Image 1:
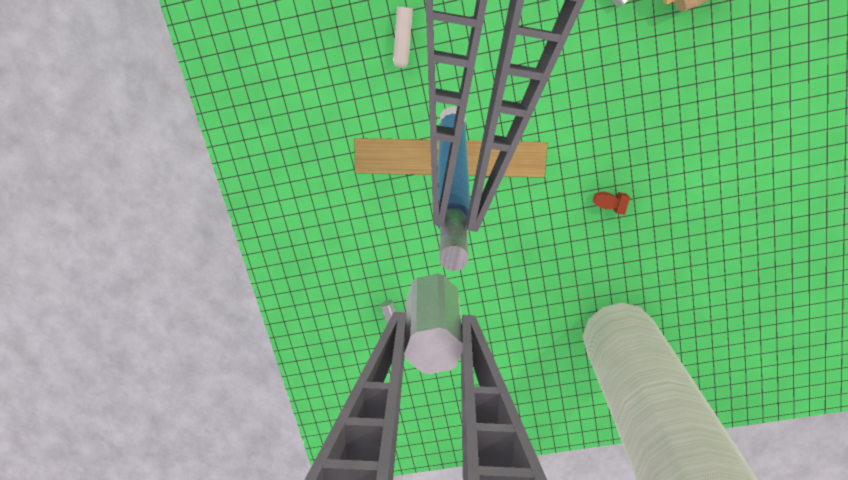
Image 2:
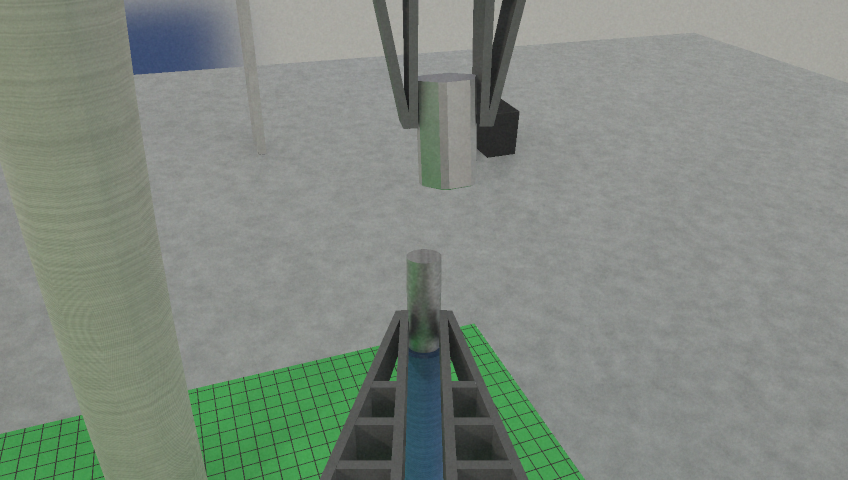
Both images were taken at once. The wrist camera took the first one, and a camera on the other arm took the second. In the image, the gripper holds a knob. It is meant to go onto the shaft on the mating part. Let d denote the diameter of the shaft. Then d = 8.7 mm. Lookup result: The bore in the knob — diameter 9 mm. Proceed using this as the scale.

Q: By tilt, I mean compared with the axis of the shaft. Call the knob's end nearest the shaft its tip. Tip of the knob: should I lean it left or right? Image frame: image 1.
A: Right.
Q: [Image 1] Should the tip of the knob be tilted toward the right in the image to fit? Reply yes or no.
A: yes
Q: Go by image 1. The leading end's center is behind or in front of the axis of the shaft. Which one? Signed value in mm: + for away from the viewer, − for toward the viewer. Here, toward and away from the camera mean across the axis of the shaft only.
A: 0
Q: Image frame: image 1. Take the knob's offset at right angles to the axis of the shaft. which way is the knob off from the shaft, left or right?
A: left
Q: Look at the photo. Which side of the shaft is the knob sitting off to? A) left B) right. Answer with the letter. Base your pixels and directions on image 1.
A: A
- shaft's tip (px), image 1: (453,258)
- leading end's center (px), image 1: (432,294)
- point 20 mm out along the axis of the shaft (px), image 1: (454,296)
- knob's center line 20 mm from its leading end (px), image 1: (433,341)
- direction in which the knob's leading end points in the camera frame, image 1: [0.00, -0.49, 0.87]
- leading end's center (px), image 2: (448,181)
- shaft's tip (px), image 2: (423,256)
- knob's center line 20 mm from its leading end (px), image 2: (446,95)
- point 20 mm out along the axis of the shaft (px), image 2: (423,177)
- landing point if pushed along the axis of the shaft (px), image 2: (447,254)
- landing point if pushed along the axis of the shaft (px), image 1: (434,259)
